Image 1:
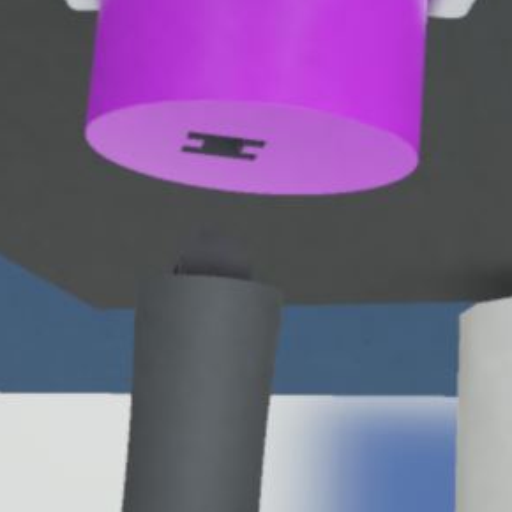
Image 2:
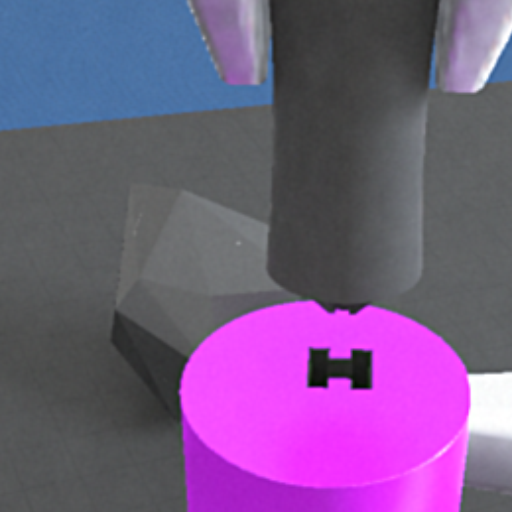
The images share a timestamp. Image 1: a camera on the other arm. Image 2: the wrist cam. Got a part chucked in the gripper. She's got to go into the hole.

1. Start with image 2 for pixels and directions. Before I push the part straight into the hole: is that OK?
Yes. It's lined up and straight, so push it straight in.
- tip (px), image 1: (214, 233)
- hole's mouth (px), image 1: (222, 146)
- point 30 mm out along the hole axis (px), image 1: (192, 484)
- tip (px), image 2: (342, 307)
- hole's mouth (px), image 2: (339, 368)
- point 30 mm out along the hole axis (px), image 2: (349, 111)
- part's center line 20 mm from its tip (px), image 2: (349, 131)
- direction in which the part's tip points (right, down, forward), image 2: [-0.02, 0.80, 0.60]
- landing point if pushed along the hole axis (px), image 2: (339, 368)
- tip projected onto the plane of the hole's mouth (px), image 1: (222, 146)
